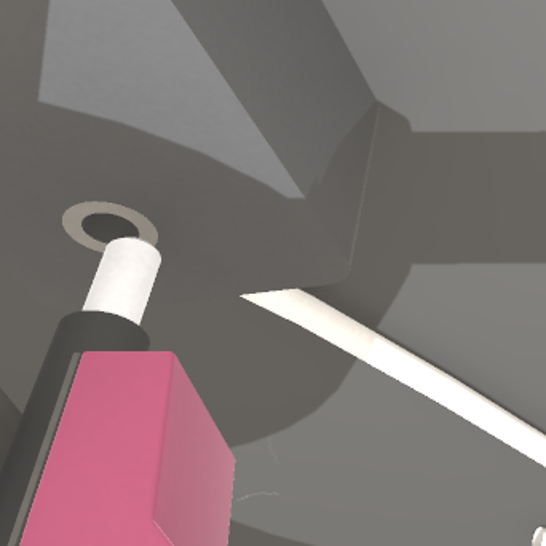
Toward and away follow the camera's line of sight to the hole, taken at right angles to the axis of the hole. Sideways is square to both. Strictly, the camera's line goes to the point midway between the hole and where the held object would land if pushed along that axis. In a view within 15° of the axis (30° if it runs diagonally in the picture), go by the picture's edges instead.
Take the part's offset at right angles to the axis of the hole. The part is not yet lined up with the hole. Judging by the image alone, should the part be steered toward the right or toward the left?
Toward the left

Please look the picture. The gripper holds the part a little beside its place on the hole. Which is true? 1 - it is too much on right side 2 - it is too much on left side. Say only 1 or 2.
1

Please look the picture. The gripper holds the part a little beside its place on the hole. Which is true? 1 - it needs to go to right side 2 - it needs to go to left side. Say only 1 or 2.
2

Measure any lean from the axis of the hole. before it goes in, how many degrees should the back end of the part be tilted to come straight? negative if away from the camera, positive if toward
-3°

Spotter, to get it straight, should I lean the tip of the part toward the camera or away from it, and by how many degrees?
Toward the camera, 3°
